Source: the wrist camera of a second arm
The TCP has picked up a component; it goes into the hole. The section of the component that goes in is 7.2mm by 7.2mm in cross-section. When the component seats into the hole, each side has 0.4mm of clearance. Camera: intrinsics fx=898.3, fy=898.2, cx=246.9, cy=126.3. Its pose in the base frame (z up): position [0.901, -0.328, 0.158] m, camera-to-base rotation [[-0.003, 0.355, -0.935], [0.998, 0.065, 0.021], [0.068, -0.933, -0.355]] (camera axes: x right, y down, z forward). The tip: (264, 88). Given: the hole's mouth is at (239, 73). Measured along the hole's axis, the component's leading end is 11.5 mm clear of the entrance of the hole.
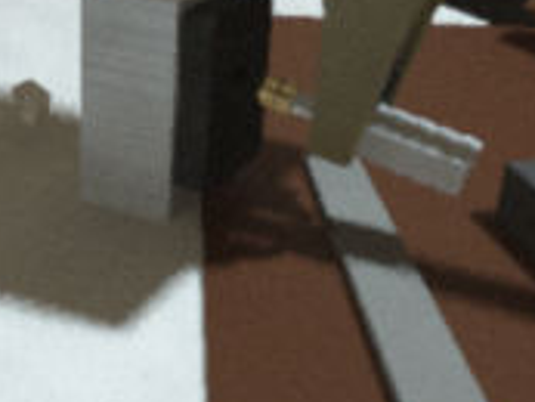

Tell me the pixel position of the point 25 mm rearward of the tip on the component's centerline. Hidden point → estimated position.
(357, 124)

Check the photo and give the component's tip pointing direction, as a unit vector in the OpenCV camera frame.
[-0.88, -0.36, 0.30]

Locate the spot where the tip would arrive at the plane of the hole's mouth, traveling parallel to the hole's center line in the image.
(223, 80)

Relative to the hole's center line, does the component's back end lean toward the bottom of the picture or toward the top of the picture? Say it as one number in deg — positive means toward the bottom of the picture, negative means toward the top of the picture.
9

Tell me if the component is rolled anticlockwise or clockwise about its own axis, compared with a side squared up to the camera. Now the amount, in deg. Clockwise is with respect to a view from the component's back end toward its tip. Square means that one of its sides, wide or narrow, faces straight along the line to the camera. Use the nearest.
Unclear from this view: somewhere between 2° anticlockwise and 52° anticlockwise. A closer look or another angle would help.

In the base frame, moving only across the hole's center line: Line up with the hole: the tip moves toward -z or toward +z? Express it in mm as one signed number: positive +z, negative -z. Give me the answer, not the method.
-1.0

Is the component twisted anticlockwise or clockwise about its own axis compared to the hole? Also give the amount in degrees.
Unclear from this view: probably between 28° clockwise and 22° anticlockwise. A closer look or another angle would help.

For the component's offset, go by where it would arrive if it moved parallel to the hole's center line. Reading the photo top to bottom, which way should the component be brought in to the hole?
Toward the top

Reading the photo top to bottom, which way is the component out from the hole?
Toward the bottom

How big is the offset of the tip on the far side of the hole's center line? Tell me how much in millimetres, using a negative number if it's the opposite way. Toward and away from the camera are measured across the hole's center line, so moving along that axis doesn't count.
-10.0

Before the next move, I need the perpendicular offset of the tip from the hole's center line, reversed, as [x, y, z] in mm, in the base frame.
[-9.4, 4.1, -1.0]

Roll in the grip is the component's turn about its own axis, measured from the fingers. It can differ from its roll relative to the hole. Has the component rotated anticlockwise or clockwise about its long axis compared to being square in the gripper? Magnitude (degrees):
Unclear from this view: probably between 8° clockwise and 42° anticlockwise. A closer look or another angle would help.
